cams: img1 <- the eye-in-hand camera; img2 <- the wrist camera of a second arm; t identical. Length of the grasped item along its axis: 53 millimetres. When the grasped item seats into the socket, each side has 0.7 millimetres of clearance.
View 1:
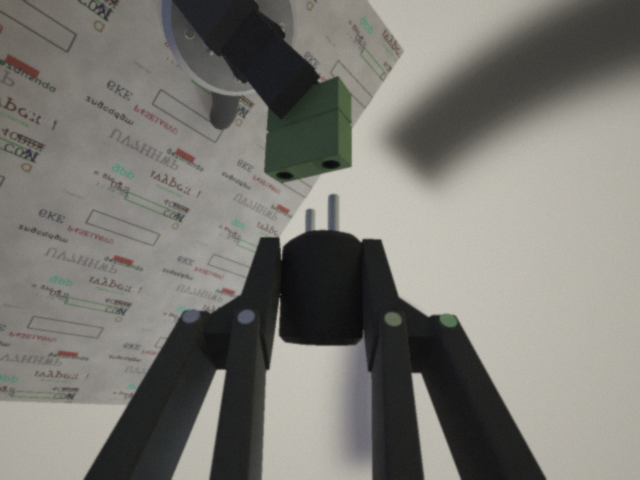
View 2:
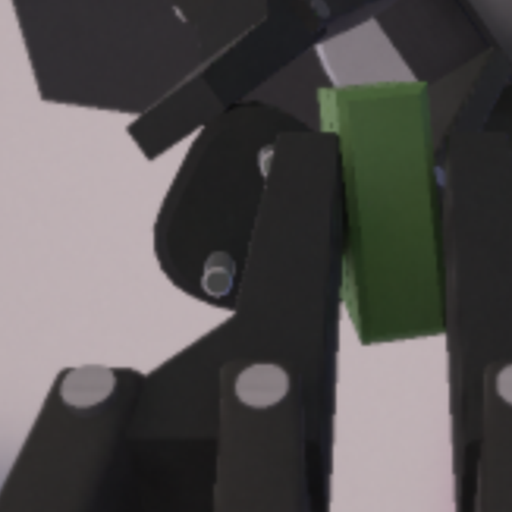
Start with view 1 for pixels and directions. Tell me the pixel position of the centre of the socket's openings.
[307, 170]
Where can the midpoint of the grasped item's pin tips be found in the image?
[321, 203]
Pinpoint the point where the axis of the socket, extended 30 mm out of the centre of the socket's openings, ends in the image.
[304, 254]
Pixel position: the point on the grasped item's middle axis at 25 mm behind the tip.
[320, 265]
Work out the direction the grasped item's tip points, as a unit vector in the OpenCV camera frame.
[0.02, -0.97, 0.25]
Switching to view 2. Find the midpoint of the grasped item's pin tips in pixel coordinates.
[246, 223]
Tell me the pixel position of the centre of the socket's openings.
[365, 187]
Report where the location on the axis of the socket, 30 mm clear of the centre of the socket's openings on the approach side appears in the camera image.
[346, 169]
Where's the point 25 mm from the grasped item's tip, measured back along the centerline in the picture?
[246, 203]
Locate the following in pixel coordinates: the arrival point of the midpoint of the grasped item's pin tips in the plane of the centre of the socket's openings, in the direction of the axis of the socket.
[246, 229]
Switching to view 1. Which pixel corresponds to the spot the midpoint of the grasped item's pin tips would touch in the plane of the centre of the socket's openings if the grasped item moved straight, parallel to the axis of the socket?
[321, 189]
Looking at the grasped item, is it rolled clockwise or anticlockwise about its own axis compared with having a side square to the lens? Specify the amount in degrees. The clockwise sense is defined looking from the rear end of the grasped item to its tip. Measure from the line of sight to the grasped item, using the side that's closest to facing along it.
Clockwise, 28°
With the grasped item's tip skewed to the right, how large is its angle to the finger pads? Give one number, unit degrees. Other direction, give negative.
0
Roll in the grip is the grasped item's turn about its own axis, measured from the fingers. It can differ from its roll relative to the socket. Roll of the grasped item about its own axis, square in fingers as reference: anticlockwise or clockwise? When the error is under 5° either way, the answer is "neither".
Clockwise
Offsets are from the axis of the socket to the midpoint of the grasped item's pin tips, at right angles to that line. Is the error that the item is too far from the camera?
Yes
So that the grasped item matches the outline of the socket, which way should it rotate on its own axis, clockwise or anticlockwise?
Clockwise
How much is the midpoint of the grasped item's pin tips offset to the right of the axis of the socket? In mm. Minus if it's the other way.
6
